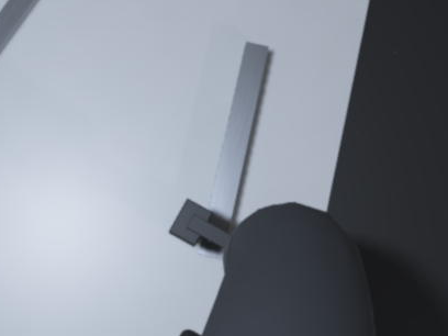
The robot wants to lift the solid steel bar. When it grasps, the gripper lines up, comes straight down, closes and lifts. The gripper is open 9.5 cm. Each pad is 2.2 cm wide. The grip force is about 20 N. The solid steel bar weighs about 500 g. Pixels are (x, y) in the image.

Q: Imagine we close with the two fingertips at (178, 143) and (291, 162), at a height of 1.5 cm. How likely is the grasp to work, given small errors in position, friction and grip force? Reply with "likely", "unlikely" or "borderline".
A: borderline
